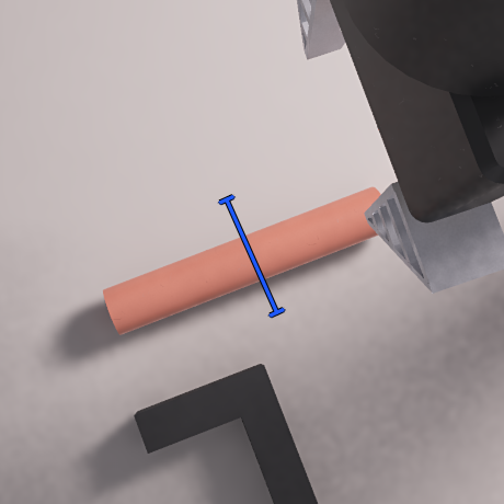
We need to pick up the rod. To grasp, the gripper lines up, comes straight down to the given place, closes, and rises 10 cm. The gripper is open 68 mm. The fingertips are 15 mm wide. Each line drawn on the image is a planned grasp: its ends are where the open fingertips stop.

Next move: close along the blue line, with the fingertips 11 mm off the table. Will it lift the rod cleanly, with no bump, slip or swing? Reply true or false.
true
